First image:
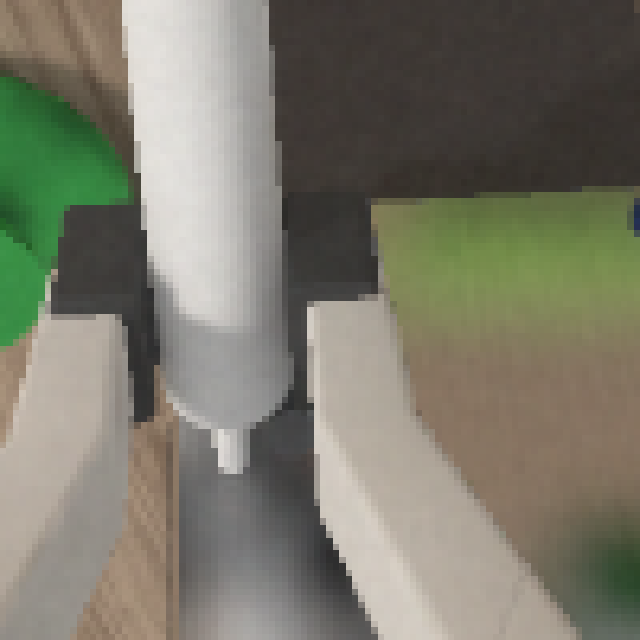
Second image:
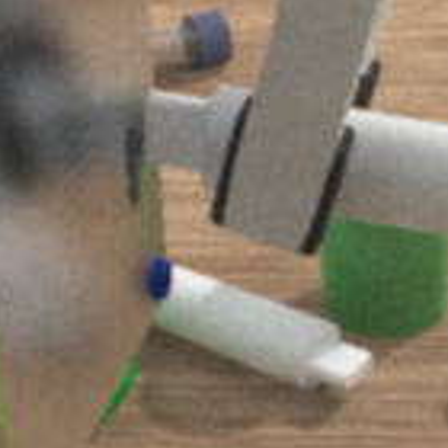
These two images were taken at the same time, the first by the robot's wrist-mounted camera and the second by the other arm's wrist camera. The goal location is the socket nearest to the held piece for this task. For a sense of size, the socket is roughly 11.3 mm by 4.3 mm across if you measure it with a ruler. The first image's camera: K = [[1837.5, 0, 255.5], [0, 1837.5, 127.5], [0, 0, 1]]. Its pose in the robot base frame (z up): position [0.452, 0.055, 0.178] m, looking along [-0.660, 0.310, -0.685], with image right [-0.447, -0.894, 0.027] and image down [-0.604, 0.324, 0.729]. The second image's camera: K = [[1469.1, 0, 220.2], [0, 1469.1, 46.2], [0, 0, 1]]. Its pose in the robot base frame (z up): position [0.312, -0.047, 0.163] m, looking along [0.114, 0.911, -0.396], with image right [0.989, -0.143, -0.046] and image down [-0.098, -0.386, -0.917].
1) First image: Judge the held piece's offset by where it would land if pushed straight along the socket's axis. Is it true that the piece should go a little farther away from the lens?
Yes

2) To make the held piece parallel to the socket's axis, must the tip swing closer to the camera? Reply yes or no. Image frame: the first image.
no

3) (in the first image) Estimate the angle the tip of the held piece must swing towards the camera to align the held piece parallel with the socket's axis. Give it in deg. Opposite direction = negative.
-6

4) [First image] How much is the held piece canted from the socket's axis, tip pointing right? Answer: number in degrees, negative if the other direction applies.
-1

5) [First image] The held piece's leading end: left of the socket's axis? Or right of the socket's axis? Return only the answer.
left

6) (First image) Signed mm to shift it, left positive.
-5.6 mm
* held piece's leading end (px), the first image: (232, 432)
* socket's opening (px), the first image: (289, 407)
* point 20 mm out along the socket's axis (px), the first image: (278, 274)
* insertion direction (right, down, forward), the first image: [0.06, 0.68, 0.73]
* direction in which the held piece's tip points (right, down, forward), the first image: [0.05, 0.75, 0.65]
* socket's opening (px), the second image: (132, 166)
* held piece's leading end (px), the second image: (148, 126)
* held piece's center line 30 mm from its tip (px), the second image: (384, 169)
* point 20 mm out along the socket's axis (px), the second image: (291, 180)
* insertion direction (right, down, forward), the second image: [-0.97, -0.06, 0.25]
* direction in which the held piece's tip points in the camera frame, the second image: [-0.96, -0.16, 0.22]
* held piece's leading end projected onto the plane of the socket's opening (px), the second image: (143, 126)
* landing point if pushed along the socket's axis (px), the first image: (233, 436)
